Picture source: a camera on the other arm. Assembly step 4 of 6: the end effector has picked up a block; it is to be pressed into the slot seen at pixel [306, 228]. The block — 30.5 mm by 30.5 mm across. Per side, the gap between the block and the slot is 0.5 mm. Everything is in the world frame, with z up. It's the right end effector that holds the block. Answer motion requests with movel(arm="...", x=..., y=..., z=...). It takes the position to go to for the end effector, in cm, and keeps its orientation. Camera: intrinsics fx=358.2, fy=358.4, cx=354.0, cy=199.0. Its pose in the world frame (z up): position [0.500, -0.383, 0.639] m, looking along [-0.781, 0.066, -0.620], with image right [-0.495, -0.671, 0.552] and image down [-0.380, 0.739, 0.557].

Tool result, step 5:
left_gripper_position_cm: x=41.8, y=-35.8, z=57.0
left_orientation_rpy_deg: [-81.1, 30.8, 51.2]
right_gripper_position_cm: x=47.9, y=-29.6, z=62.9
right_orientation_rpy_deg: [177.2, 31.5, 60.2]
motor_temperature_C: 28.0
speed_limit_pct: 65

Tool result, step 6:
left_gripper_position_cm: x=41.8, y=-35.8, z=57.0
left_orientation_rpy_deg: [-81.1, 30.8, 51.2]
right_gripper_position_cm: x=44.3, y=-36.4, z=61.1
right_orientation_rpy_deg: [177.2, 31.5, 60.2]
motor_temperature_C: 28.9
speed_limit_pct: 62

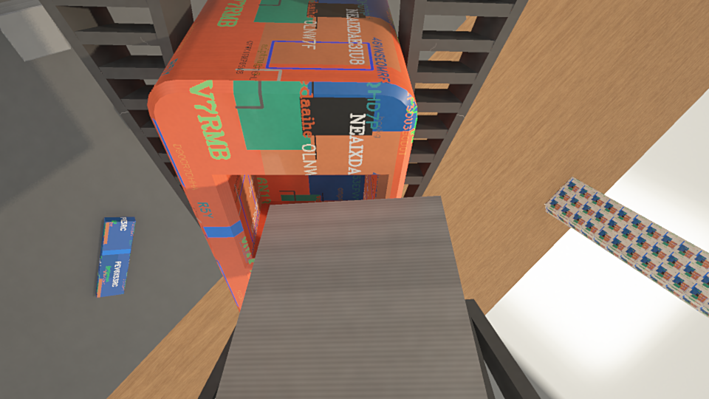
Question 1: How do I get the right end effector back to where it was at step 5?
movel(arm="right", x=47.9, y=-29.6, z=62.9)
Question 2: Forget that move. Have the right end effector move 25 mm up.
movel(arm="right", x=44.3, y=-36.4, z=63.6)
